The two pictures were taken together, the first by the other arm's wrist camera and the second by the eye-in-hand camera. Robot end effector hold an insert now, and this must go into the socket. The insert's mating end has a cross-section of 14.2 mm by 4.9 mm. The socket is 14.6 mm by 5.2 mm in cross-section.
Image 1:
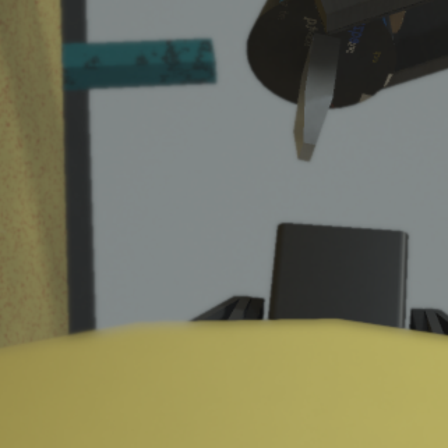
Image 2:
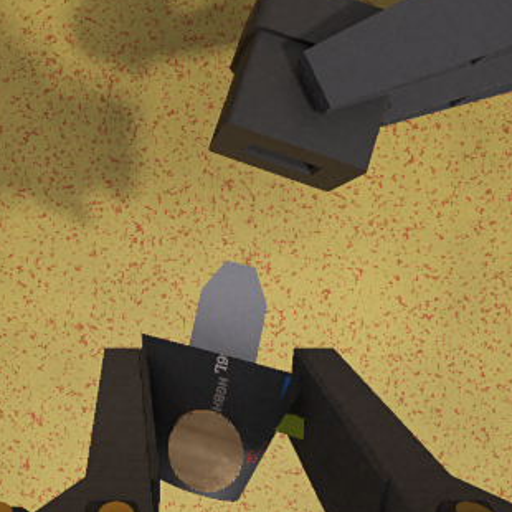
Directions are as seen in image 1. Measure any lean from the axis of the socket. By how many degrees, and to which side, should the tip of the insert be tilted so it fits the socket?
3° to the right
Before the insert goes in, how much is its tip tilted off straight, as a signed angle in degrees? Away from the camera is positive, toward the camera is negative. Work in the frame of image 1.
+5°
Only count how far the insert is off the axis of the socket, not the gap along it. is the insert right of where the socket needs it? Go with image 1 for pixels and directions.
no
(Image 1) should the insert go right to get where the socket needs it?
yes
